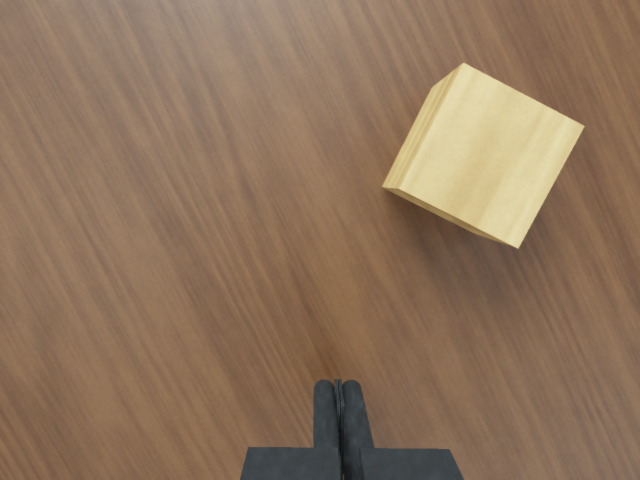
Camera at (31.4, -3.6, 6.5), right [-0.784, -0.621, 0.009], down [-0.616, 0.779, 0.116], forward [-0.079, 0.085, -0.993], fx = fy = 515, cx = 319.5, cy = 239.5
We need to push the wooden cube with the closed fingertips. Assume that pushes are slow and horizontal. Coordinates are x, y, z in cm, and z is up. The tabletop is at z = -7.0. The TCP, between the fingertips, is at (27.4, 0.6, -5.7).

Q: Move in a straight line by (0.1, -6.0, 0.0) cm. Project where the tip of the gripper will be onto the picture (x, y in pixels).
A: (490, 223)

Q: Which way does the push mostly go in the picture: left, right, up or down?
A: up

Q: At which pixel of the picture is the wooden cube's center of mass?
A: (470, 160)

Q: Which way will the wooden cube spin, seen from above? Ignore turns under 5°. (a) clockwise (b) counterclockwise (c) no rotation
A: b
